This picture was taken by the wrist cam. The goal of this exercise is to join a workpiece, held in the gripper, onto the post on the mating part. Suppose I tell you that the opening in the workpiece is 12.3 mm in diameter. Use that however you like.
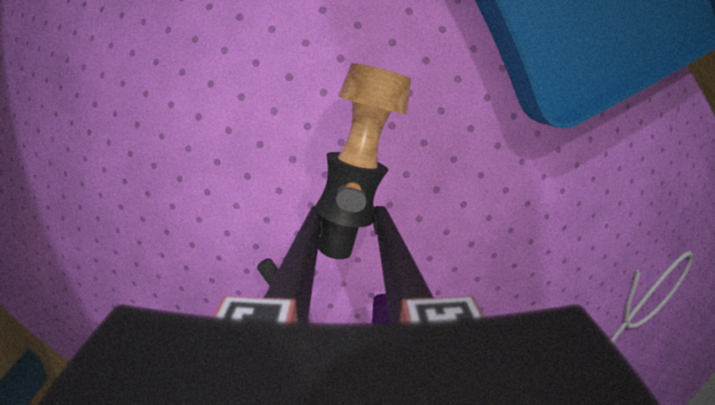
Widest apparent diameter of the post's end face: 21 px
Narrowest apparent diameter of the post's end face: 13 px
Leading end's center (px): (334, 250)

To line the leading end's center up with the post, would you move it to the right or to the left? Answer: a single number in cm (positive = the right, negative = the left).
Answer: +2.54

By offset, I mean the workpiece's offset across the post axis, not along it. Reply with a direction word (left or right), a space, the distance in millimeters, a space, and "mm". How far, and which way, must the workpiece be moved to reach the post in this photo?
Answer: right 25.4 mm
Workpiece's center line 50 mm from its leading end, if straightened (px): (332, 148)
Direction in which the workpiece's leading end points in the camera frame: [-0.24, 0.91, 0.35]

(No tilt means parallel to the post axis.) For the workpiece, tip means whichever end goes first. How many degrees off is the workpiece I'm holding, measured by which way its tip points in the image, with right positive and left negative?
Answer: -14°
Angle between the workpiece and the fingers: 90°
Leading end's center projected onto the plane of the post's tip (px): (335, 299)
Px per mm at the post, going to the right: 1.9
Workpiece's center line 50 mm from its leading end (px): (360, 151)
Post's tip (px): (383, 299)
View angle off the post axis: 53°
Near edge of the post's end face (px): (384, 306)
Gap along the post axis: 3.00 cm
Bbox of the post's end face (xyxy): [373, 293, 394, 306]
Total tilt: 14°
